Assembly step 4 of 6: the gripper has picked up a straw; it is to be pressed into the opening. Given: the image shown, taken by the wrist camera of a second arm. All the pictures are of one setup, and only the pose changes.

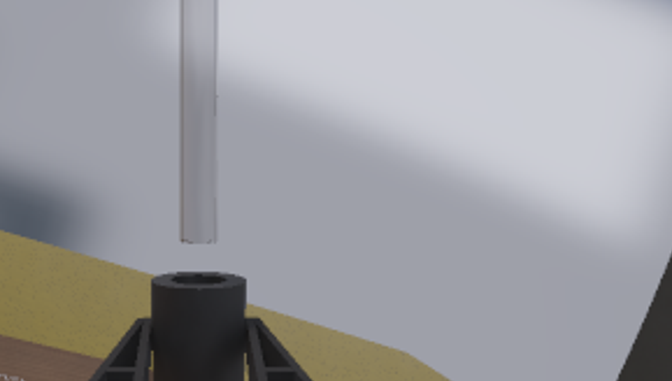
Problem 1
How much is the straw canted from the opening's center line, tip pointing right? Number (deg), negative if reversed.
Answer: 0

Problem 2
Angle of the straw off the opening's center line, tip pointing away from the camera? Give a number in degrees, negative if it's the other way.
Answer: 0
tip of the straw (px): [198, 241]
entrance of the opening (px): [198, 279]

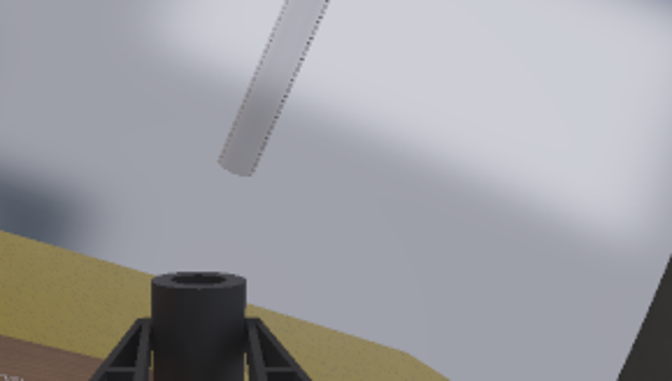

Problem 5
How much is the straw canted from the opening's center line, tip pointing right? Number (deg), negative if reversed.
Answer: -21

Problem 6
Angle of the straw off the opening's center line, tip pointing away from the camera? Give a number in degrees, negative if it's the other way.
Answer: 20
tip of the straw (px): [235, 167]
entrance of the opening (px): [198, 279]

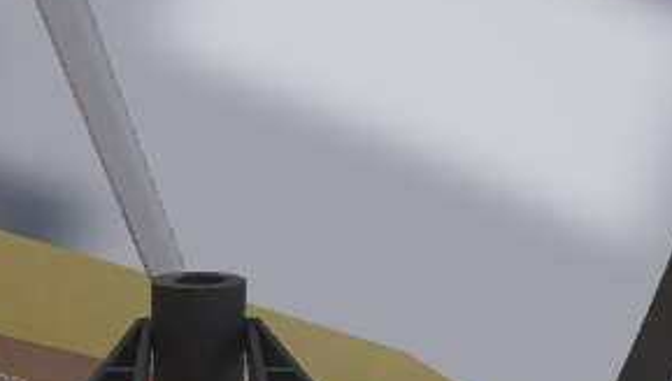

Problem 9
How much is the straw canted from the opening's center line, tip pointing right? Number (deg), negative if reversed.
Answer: 15

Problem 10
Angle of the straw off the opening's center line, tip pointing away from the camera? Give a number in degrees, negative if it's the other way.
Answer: 32
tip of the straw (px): [167, 271]
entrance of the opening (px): [198, 279]

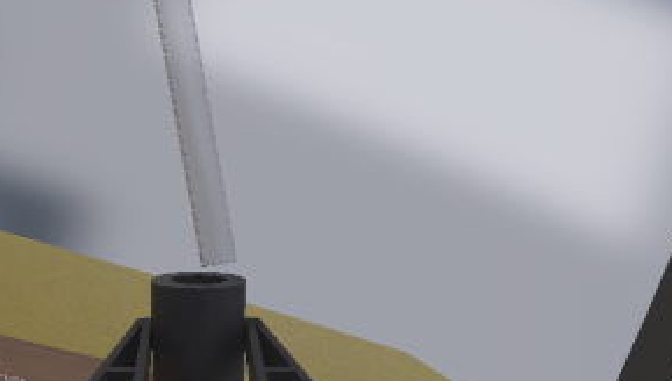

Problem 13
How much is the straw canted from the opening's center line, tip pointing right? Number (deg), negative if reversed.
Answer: 10

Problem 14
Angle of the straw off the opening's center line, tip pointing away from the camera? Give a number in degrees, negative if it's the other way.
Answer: -4
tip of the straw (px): [219, 263]
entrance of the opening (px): [198, 279]

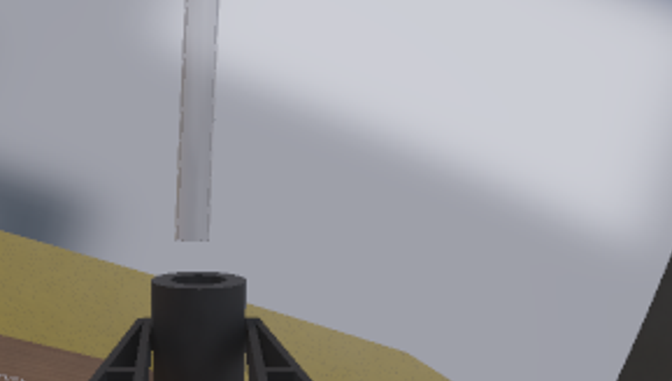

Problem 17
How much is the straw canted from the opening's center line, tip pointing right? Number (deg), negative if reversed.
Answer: -2

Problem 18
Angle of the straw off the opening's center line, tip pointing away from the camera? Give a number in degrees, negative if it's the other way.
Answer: -3
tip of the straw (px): [191, 240]
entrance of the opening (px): [198, 279]

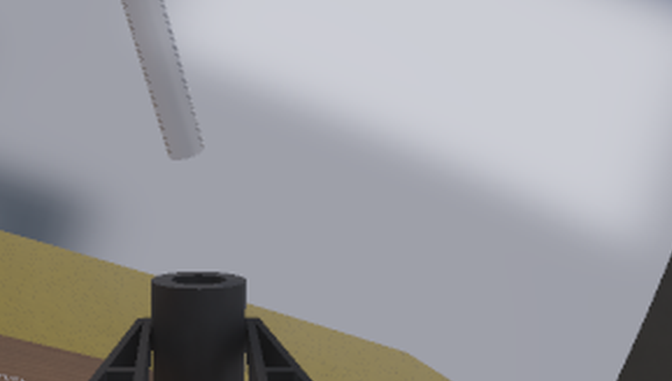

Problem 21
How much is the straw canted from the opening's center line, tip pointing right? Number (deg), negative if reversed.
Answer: 15

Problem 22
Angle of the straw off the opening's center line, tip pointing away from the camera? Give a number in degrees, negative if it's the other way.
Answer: 20
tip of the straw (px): [186, 151]
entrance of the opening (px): [198, 279]

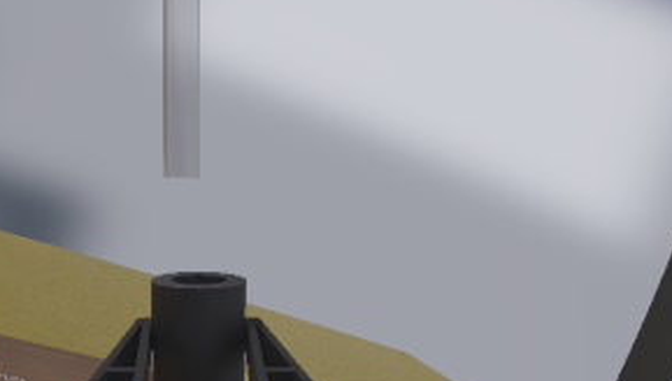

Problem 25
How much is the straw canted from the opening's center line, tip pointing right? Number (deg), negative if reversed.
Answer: 0

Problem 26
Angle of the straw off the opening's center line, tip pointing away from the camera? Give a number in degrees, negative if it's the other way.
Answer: 0
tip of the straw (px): [181, 176]
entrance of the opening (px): [198, 279]

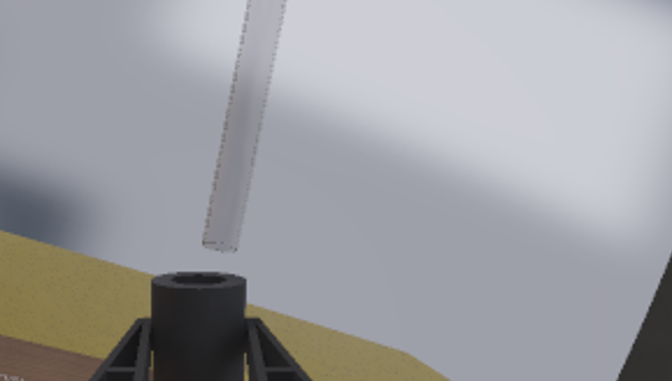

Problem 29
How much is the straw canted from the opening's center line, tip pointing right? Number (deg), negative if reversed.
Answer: -10

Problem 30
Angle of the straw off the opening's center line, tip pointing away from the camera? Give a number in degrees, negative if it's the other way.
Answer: 6
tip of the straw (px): [219, 246]
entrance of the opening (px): [198, 279]
